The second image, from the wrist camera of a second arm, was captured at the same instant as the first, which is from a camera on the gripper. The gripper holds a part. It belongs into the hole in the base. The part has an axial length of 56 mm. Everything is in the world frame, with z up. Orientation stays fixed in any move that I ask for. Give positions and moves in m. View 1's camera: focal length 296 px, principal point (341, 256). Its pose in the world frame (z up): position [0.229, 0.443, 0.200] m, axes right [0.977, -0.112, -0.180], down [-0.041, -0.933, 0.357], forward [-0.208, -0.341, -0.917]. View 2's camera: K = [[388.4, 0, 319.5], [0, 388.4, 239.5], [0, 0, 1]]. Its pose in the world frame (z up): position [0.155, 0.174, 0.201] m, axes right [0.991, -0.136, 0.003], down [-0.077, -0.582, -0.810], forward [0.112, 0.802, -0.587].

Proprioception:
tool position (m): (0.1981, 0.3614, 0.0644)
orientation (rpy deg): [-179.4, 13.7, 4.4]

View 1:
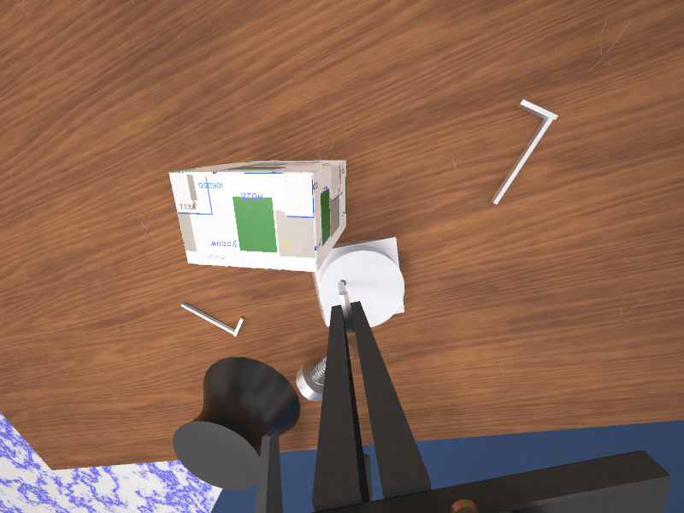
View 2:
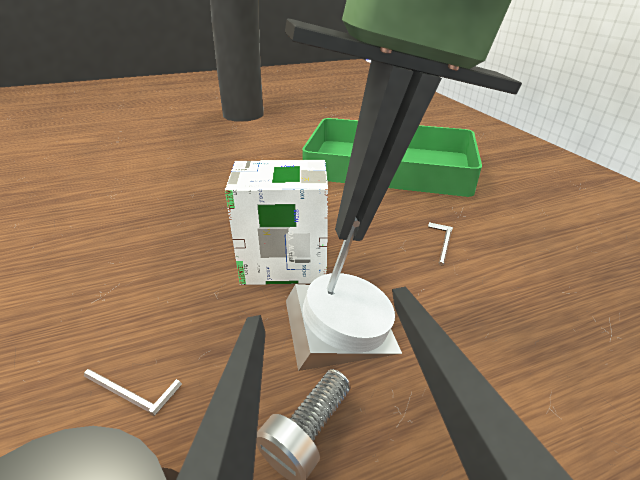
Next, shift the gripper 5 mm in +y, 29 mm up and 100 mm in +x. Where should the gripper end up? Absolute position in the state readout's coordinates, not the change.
(0.2981, 0.3664, 0.0934)

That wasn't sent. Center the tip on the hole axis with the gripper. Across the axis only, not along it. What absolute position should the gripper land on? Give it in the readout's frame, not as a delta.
(0.1992, 0.3612, 0.0641)
